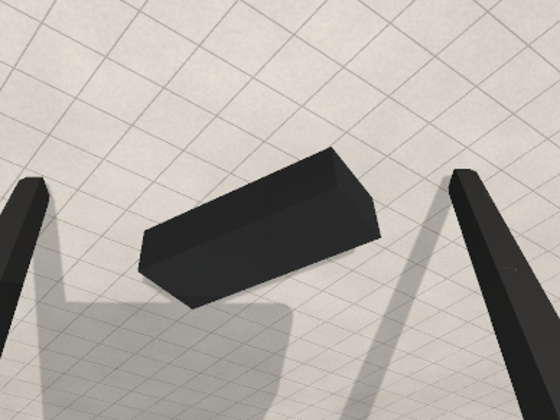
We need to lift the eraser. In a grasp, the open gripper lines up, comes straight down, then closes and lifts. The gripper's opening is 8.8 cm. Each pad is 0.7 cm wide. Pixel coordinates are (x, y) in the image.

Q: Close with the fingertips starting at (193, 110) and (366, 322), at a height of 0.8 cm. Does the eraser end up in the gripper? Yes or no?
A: Yes
